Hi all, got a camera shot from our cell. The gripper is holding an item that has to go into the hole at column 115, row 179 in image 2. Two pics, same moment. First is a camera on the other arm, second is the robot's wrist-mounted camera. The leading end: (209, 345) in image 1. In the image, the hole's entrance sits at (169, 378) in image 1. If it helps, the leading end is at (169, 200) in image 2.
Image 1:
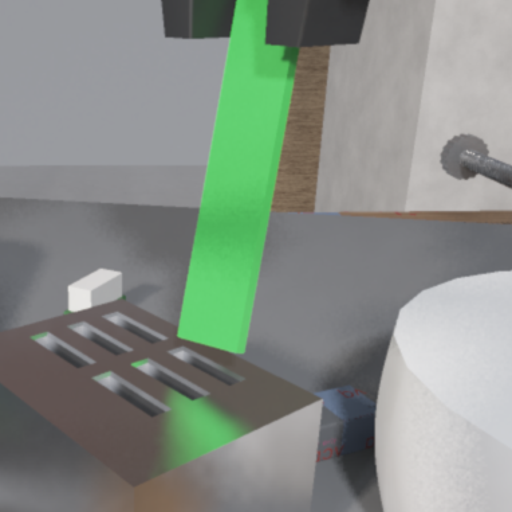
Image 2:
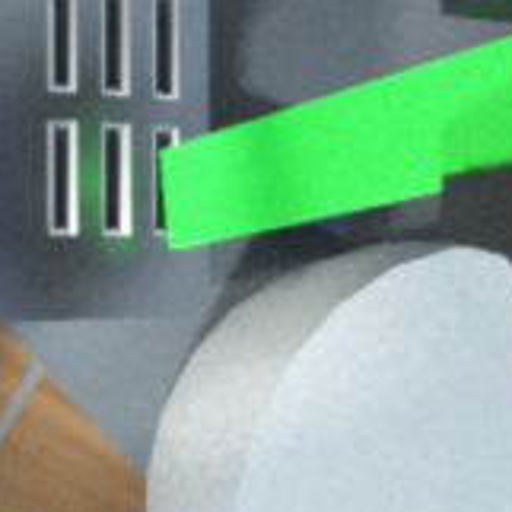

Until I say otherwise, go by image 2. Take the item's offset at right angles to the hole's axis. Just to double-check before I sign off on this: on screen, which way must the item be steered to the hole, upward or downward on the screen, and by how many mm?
Upward, 5 mm
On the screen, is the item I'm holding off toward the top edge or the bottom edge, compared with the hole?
bottom
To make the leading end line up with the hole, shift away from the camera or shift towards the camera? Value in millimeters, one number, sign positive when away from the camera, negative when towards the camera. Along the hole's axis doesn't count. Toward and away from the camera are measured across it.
-6
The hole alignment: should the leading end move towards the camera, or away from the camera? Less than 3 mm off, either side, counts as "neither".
towards
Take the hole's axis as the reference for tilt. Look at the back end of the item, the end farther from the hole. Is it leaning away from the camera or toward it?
Away
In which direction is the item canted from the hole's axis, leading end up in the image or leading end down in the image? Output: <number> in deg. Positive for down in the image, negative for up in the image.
+6
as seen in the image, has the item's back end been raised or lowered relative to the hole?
it's been raised.
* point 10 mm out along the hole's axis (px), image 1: (170, 331)
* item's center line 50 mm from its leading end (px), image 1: (255, 88)
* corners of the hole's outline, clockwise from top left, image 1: (135, 364), (147, 360), (205, 393), (192, 398)
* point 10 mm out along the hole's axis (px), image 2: (139, 175)
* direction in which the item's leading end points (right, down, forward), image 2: [-0.68, 0.15, 0.72]
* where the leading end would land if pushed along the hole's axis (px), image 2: (152, 201)
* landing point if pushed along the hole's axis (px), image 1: (208, 375)
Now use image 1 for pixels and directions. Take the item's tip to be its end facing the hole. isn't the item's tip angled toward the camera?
yes
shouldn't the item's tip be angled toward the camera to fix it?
no
